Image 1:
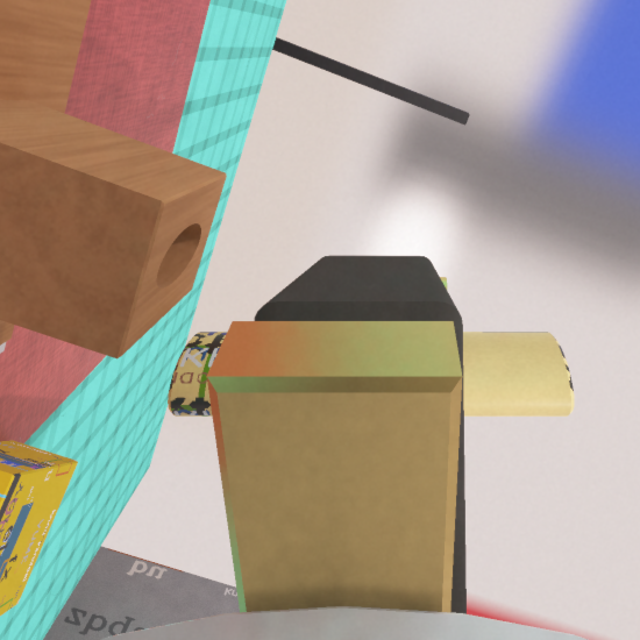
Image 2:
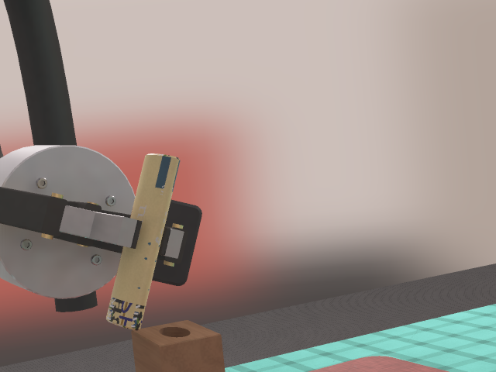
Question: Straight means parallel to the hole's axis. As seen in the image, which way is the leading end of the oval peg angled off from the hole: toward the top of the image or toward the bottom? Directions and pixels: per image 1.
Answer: bottom

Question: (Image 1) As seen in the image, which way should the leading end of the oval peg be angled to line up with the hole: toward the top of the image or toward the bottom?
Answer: top

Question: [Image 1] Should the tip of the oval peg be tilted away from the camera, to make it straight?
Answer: No

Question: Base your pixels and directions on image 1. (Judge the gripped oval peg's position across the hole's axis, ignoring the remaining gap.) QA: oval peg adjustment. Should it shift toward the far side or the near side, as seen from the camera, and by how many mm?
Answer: Near side, 8.5 mm

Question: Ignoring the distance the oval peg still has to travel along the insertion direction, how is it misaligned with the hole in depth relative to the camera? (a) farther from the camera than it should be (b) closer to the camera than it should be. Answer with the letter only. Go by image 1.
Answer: a

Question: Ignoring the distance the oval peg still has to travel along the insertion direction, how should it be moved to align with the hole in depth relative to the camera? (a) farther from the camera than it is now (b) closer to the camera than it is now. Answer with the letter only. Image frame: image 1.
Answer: b

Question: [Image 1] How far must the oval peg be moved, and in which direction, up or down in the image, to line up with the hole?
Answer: 18.3 mm up

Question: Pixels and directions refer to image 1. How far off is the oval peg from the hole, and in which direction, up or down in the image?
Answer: 18.3 mm down
